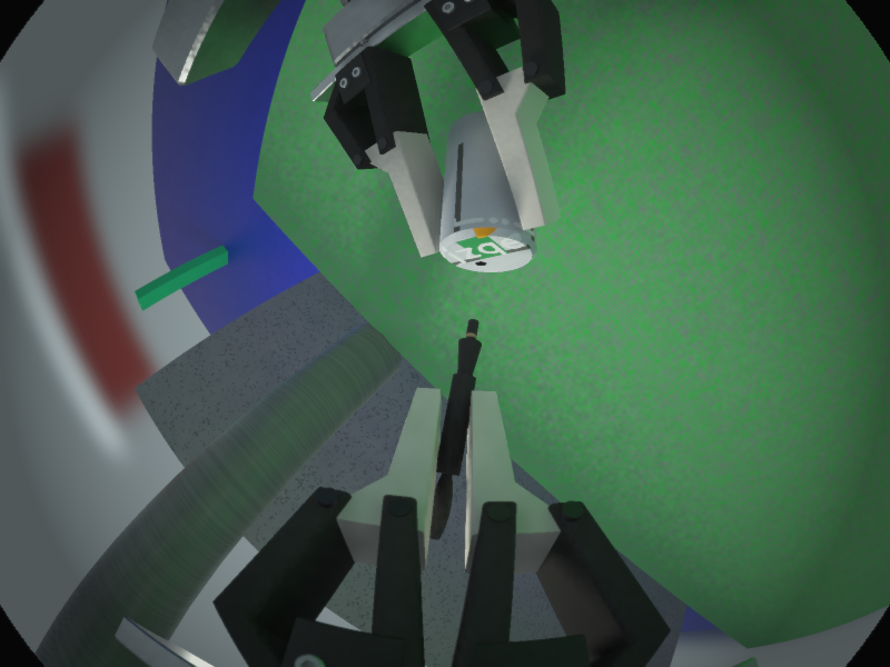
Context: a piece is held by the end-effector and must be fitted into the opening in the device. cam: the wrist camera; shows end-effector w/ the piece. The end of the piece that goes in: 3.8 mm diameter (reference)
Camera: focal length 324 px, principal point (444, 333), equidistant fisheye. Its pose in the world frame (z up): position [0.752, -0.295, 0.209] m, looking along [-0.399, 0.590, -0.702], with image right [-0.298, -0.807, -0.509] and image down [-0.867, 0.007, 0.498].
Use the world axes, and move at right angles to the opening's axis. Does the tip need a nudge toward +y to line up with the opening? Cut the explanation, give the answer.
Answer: No
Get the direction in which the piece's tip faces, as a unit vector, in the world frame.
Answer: [0.54, 0.11, -0.84]
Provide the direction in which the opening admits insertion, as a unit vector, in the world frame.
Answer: [0.76, 0.06, -0.64]
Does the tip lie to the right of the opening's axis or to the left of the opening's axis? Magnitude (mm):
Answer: 2 mm left
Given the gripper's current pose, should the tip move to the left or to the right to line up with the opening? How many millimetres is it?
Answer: 2 mm right
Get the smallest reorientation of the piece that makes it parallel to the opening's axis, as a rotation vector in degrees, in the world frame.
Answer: [-1, -17, -3]
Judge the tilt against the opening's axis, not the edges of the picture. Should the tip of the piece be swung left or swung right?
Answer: It should be swung left.
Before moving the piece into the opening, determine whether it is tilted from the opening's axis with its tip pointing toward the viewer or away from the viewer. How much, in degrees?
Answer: 16° away
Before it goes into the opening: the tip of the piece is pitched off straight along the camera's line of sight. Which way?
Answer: Away from the lens
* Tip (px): (473, 321)
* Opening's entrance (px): (481, 263)
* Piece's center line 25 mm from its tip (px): (462, 387)
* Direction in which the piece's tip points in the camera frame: [0.18, -0.88, 0.44]
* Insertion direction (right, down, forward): [0.06, -0.98, 0.18]
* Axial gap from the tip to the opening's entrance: 23 mm
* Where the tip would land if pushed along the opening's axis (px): (475, 263)
